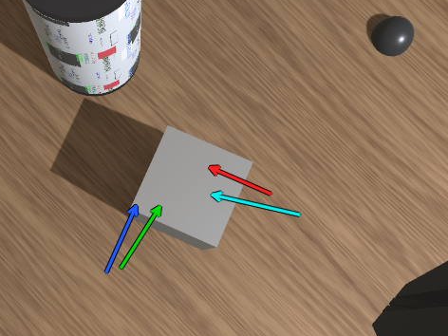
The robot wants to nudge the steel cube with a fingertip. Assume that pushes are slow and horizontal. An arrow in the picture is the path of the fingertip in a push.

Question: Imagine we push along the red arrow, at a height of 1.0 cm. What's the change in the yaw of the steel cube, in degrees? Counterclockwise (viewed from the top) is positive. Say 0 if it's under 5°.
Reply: 30
